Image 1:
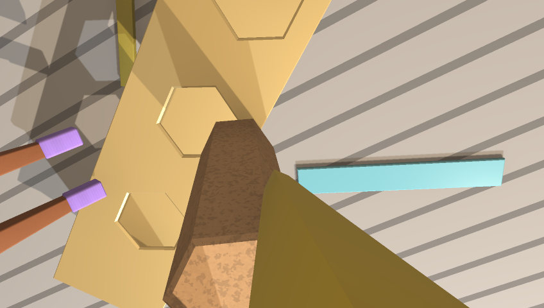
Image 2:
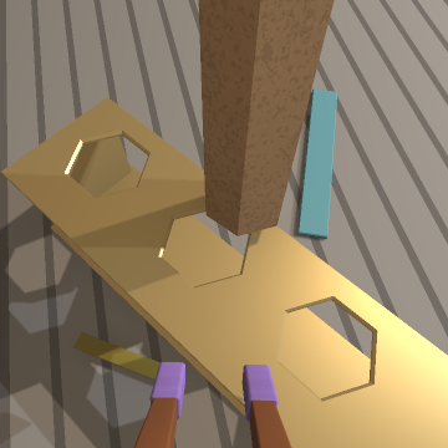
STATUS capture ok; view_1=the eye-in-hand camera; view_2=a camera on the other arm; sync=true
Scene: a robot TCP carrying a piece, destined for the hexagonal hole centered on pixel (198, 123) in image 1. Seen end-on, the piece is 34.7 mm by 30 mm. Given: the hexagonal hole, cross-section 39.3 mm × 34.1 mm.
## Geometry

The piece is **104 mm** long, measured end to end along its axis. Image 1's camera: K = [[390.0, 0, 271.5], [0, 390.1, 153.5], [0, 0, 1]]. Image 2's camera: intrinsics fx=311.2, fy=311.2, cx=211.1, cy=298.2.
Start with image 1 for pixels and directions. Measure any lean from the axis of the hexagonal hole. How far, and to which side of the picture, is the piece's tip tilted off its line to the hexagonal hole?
9° to the left
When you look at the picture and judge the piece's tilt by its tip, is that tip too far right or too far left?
The tip is too far left.
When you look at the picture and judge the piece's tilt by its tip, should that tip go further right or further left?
The tip should go further right.
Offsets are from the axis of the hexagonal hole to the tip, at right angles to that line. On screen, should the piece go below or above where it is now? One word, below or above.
above
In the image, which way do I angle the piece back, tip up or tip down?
Tip up
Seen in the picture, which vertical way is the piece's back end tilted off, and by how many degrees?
Up, 3°
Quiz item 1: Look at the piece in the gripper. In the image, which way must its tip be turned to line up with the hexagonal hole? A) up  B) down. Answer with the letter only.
A
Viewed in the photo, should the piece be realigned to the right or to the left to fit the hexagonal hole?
Left
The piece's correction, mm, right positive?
-19.5 mm
